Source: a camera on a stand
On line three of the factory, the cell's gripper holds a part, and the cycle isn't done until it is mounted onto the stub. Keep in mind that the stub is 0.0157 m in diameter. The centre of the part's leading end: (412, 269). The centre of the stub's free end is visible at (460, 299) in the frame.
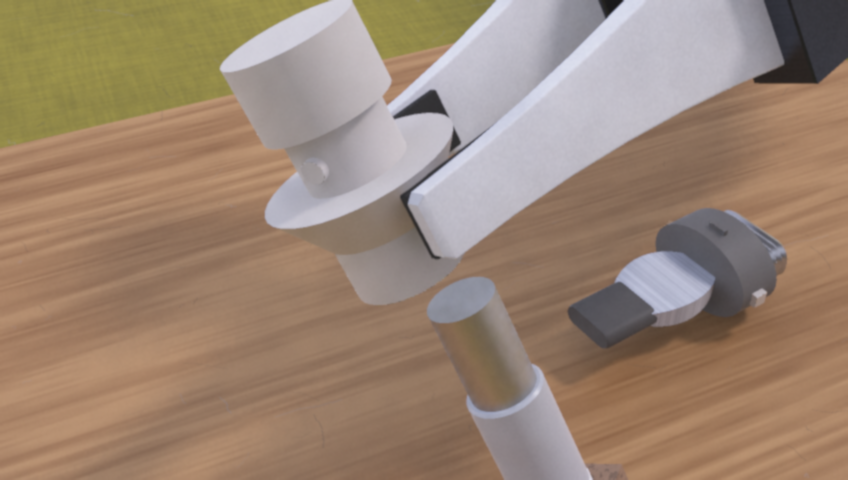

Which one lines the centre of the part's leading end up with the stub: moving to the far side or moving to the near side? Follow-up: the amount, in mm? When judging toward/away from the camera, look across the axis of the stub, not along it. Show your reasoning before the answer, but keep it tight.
Leading end at (412, 269), stub at (460, 299)
Gap along the axis ≈ 12.7 mm
Pushed straight on, it lands at (436, 316)
Its miss has a component of 4.6 px to the near side
Scale that way ≈ 2.38 px/mm
Offset = 4.6 / 2.38 = 1.9 mm
Final answer: far side, 1.9 mm
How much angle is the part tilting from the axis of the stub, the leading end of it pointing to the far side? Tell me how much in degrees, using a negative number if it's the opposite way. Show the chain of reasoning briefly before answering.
If it were straight, the part would be seen about 62° from end-on
It's seen about 66° from end-on
Its rear end leans 66 - 62 = 4° to the far side, so its leading end points to the near side
Final answer: -4
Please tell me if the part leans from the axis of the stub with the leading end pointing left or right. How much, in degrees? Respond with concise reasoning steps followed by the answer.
Leading end at (412, 269)
50 mm back along its center line: (297, 56)
If it were straight, that would be at (304, 56)
The difference has a component of 6.4 px left
At about 5.35 px/mm, that's 6.4 / 5.35 = 1.2 mm
Its rear end leans asin(1.2 / 50) = 1° that way, so its leading end points right
Final answer: right, 1°
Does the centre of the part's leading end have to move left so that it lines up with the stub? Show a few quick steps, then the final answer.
Leading end at (412, 269), stub at (460, 299)
Gap along the axis ≈ 12.7 mm
Pushed straight on, it lands at (436, 316)
Its miss has a component of 29.7 px left
Scale that way ≈ 4.7 px/mm
Offset = 29.7 / 4.7 = 6.3 mm
Final answer: no
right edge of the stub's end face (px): (493, 283)
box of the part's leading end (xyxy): [359, 235, 466, 306]
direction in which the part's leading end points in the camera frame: [0.43, 0.81, 0.40]
